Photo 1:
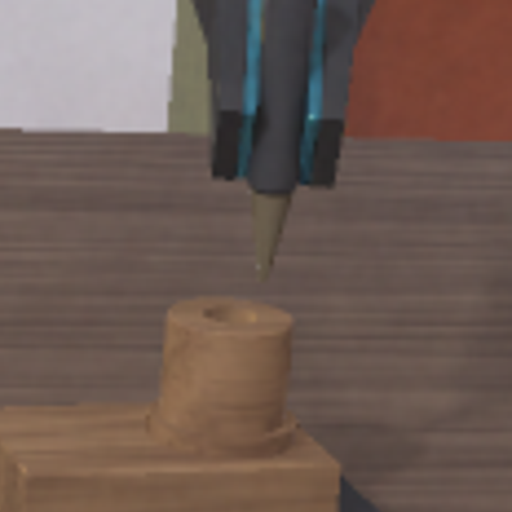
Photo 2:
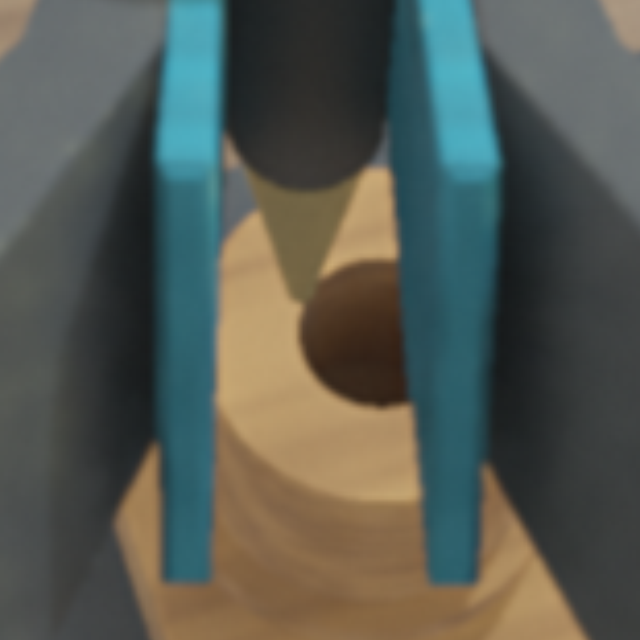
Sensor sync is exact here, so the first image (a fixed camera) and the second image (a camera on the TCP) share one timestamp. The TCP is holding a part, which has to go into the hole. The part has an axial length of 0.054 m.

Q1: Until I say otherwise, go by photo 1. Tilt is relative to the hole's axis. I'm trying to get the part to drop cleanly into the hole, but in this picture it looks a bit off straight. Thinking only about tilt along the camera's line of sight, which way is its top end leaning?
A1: Toward the camera
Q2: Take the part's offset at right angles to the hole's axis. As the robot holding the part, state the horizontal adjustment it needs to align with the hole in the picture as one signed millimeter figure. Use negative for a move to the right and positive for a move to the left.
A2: +4.9 mm
